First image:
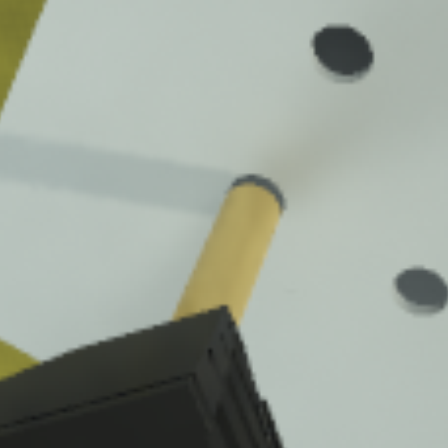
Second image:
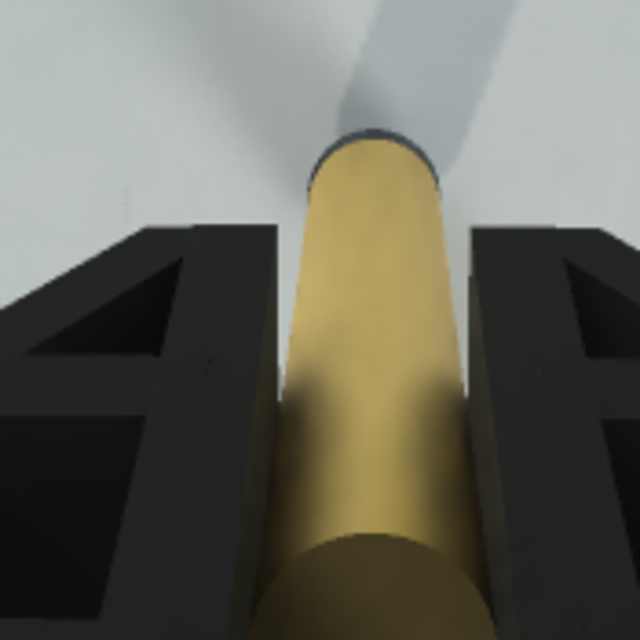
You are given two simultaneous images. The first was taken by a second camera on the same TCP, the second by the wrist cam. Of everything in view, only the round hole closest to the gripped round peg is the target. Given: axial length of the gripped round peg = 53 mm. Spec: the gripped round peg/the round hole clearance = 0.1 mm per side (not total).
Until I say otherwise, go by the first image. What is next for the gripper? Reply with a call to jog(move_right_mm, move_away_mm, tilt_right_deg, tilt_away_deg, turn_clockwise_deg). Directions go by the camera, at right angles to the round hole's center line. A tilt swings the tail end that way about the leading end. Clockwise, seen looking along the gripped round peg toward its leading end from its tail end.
jog(0.0, 0.0, -1, 1, 0)
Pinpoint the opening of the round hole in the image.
(255, 200)
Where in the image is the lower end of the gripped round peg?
(251, 209)
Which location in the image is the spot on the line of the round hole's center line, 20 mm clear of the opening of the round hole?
(209, 301)
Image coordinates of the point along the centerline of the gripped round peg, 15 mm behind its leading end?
(221, 284)
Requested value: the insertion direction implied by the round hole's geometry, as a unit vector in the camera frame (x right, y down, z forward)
[0.36, -0.53, 0.77]
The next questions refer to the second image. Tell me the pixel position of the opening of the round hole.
(374, 196)
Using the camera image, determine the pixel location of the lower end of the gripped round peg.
(374, 205)
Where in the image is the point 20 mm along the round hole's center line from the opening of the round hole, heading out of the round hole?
(374, 289)
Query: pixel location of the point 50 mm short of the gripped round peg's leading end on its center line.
(372, 615)
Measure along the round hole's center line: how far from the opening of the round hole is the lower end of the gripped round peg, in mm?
2 mm
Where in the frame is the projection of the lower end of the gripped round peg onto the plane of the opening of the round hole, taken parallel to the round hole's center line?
(374, 197)
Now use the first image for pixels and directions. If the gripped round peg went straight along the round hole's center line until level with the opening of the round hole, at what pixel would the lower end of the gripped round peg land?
(255, 200)
